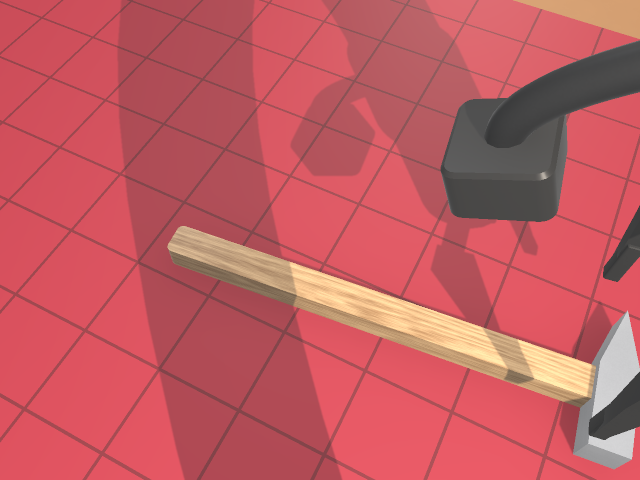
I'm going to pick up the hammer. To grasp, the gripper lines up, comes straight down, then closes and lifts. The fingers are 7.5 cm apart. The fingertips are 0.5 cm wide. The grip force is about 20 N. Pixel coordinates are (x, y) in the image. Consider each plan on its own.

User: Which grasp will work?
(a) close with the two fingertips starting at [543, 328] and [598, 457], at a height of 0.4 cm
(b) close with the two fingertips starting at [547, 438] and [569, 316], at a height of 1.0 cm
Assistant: (b)

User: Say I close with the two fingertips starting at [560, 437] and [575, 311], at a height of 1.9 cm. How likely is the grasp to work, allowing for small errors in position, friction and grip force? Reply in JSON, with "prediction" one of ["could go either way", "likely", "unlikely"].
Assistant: {"prediction": "unlikely"}

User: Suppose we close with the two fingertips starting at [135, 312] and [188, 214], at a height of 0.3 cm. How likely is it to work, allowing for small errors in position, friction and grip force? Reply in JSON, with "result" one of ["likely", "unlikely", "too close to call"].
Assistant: {"result": "unlikely"}
